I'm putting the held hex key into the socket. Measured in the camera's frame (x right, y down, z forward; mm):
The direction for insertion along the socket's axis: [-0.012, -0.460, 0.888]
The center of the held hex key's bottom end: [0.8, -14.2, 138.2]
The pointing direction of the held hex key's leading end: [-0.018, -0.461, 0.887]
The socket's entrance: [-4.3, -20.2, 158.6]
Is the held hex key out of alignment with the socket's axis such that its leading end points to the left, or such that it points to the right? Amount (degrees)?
0°
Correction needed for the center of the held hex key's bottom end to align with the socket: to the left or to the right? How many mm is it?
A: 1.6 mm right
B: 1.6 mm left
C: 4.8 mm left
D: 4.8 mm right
C
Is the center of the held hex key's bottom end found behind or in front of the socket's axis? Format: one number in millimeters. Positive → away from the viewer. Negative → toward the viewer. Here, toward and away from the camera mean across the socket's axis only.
-4.1
